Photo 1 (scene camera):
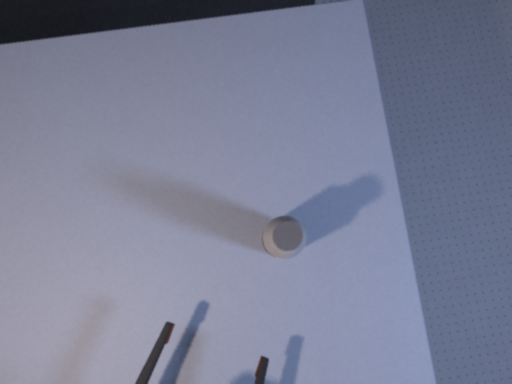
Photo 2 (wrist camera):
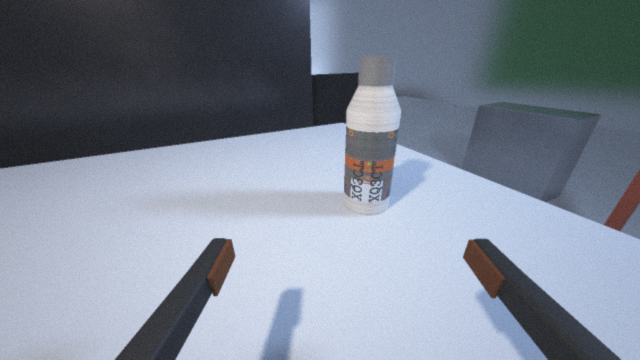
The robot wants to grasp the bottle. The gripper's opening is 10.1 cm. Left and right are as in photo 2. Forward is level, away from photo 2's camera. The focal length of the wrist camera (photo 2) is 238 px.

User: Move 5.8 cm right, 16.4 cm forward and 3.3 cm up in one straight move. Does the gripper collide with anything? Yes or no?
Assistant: No
